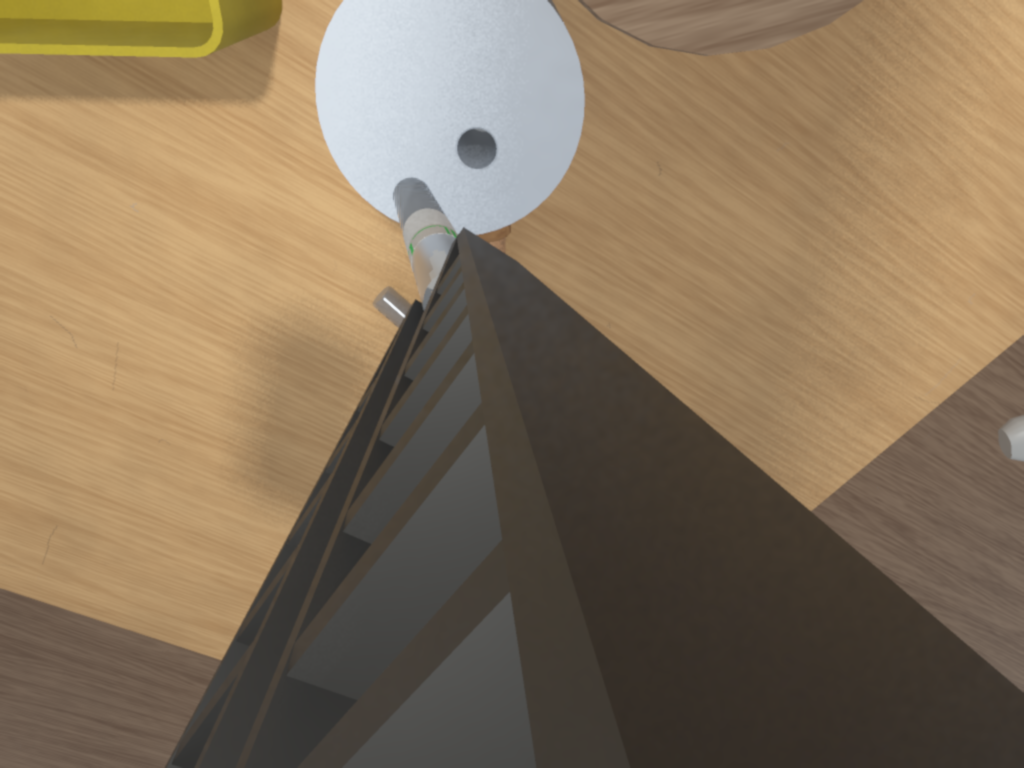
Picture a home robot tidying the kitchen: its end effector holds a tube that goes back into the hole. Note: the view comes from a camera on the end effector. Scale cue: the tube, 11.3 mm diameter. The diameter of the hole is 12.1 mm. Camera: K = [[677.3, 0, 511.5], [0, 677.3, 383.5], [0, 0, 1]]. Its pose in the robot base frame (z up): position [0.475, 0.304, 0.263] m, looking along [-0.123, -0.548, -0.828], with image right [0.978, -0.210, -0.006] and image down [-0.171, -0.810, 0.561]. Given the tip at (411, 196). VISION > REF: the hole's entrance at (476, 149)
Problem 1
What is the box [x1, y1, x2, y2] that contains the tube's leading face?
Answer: [394, 178, 429, 213]
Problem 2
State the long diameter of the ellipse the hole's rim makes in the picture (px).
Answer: 41 px
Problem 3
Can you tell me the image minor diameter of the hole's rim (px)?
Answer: 39 px
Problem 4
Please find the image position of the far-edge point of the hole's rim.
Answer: (470, 168)
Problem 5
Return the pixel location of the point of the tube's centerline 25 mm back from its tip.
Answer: (418, 212)
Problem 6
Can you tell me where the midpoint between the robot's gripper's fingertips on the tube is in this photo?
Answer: (460, 288)
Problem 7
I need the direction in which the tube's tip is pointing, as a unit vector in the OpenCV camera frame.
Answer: [-0.20, -0.41, 0.89]
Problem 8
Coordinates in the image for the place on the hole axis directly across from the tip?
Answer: (474, 161)
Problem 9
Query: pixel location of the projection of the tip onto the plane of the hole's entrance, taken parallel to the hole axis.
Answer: (417, 183)
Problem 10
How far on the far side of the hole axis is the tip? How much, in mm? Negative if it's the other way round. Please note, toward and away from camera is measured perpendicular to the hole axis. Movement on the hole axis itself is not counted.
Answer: +15.9
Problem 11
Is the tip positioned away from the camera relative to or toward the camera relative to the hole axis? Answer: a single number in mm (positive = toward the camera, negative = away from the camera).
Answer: -15.9
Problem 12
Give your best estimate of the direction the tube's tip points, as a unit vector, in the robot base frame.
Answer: [-0.24, -0.11, -0.97]
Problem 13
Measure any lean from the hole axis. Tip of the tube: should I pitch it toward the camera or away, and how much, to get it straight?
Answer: Toward, 13°
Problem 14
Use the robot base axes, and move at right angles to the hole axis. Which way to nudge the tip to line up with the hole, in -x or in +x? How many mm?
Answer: +x, 20.6 mm
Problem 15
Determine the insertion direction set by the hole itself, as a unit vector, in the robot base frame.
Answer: [0.00, 0.00, -1.00]
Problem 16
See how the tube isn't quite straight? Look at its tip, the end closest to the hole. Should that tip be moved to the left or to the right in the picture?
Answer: Right
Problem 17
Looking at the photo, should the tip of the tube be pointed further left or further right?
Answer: It should be pointed further right.
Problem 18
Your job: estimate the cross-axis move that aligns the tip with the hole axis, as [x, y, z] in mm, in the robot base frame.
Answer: [20.6, 6.0, 0.0]
